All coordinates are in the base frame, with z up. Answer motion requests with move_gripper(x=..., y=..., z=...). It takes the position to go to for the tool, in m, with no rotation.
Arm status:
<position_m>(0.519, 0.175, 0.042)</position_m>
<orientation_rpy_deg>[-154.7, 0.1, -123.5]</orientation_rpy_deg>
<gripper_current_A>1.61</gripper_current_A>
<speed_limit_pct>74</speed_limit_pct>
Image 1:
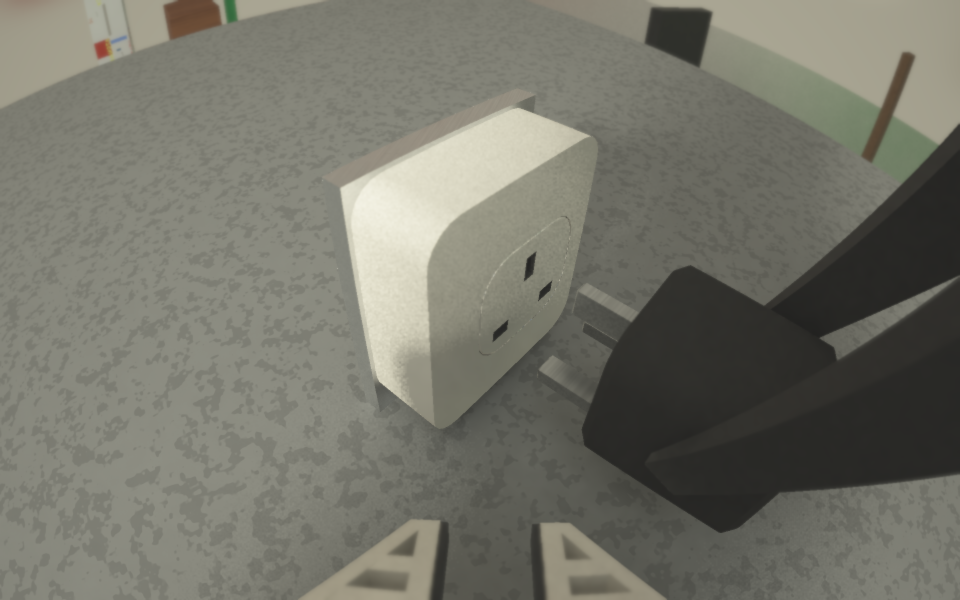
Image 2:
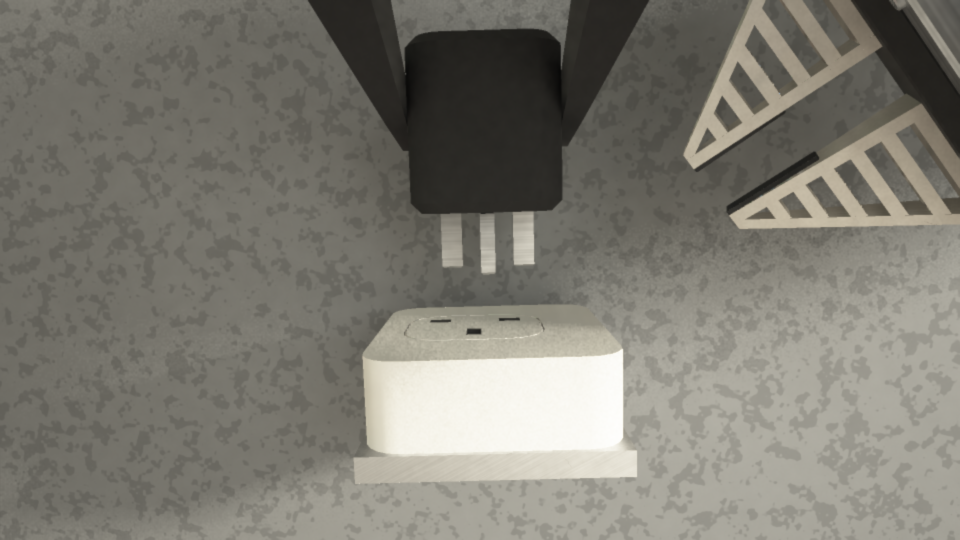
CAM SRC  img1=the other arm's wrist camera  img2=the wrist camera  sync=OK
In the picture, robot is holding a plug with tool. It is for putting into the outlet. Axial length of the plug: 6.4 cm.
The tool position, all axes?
(0.519, 0.175, 0.042)
